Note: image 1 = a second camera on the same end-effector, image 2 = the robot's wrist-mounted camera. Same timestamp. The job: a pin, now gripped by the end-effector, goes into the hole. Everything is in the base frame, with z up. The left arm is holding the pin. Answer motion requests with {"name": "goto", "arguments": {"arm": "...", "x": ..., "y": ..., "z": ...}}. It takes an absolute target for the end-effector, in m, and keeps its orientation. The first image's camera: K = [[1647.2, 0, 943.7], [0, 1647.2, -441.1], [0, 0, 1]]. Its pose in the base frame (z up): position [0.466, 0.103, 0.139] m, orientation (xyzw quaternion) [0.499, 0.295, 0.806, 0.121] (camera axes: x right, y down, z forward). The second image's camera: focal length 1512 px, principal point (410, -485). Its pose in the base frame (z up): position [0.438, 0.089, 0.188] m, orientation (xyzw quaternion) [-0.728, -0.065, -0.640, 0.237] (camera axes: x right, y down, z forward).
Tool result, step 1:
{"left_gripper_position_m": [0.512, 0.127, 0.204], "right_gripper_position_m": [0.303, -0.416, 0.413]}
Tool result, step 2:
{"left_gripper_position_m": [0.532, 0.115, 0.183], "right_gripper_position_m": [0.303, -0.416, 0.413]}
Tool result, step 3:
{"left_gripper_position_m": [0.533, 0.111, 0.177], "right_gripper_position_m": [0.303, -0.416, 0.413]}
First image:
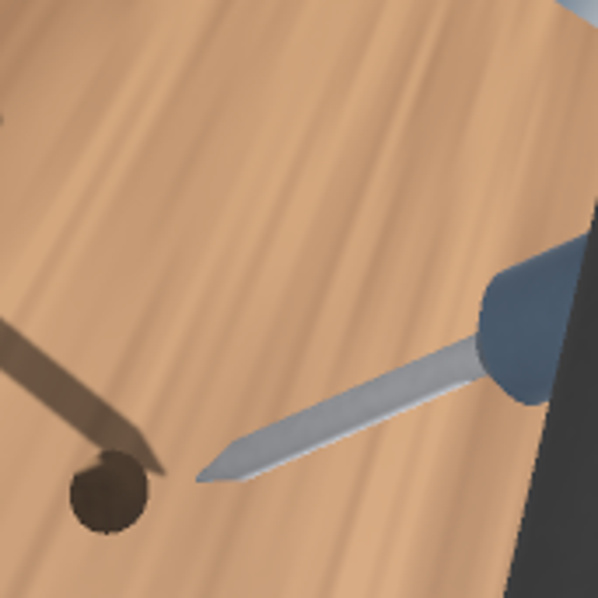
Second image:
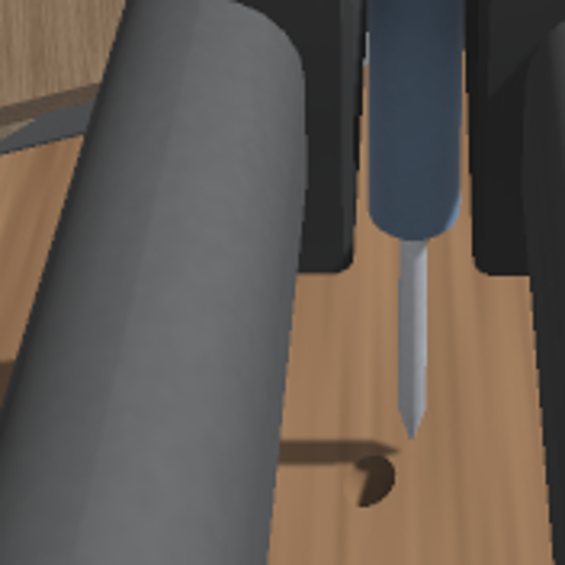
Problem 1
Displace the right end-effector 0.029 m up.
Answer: {"name": "goto", "arguments": {"arm": "right", "x": 0.303, "y": -0.416, "z": 0.442}}

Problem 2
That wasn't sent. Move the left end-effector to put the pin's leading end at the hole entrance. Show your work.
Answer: Now at [0.533, 0.111, 0.177]
Move by [0.000, -0.002, -0.003]
x: 0.533 + 0.000 = 0.533
y: 0.111 - 0.002 = 0.109
z: 0.177 - 0.003 = 0.174
Answer: {"name": "goto", "arguments": {"arm": "left", "x": 0.533, "y": 0.109, "z": 0.174}}
